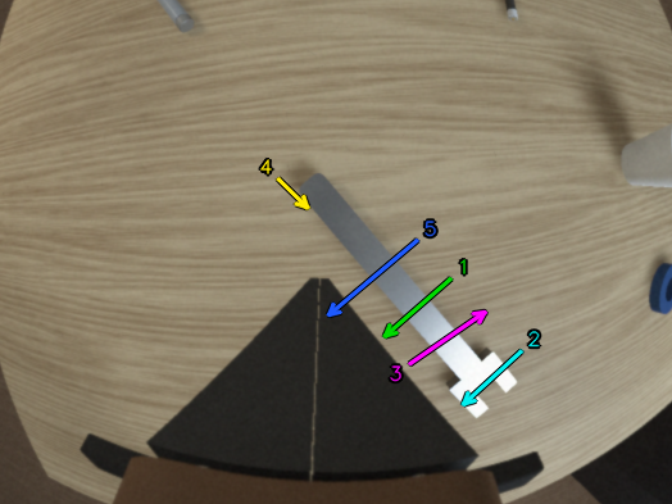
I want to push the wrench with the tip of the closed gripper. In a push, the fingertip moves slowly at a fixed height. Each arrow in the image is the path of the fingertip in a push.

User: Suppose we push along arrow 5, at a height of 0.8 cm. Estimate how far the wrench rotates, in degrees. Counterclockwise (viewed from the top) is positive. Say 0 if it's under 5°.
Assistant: 30
